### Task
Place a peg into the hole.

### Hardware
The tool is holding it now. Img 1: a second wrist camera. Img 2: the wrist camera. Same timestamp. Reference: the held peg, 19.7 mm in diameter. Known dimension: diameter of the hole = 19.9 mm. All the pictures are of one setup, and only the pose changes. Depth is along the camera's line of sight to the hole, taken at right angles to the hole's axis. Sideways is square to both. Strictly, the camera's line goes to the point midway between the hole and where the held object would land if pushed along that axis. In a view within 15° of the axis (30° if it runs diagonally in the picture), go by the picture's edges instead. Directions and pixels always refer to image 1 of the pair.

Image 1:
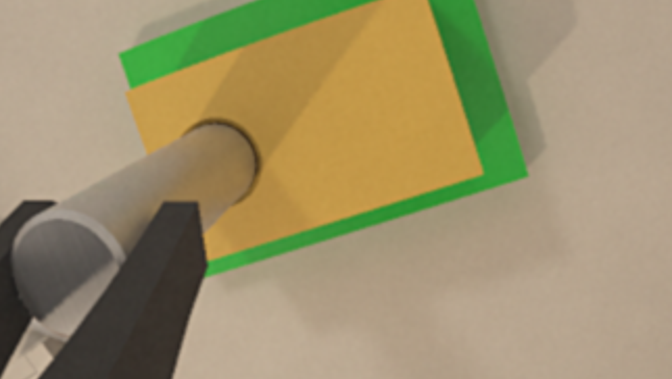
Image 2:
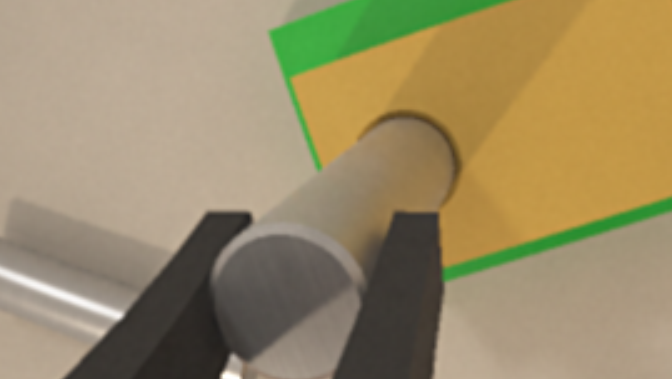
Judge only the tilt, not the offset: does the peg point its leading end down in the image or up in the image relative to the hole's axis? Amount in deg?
0°
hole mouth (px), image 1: (217, 163)
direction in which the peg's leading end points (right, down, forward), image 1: [0.00, -0.21, 0.98]
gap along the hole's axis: 0 mm

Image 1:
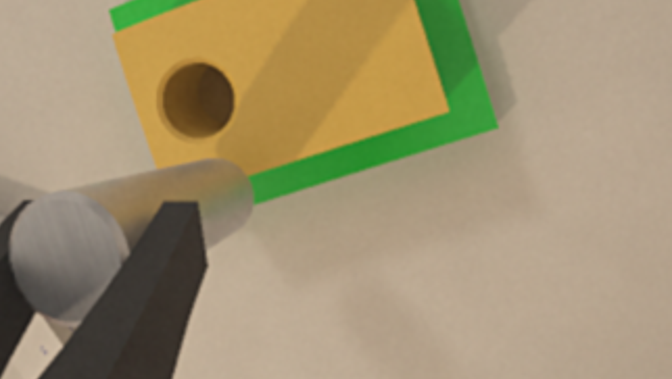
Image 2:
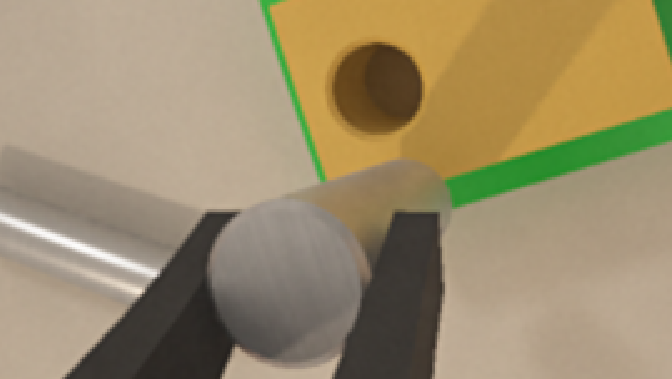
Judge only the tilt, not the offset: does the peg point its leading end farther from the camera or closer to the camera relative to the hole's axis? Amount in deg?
3° farther
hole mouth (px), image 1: (196, 101)
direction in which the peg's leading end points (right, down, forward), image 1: [-0.01, -0.09, 1.00]
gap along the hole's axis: 11 mm

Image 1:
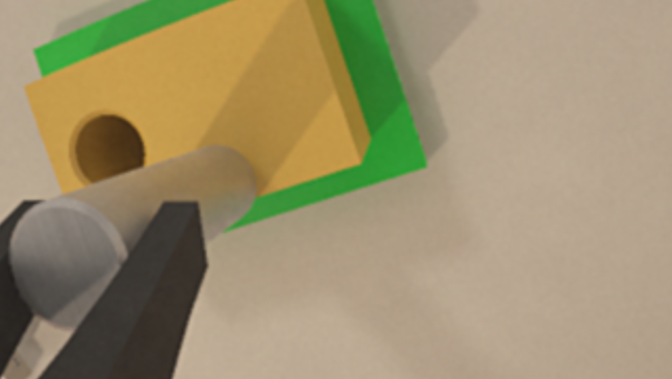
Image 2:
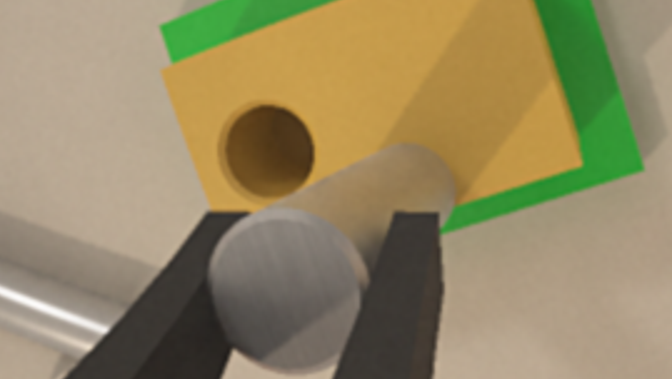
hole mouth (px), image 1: (107, 153)
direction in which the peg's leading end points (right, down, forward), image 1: [0.01, -0.13, 0.99]
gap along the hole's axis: 1 mm
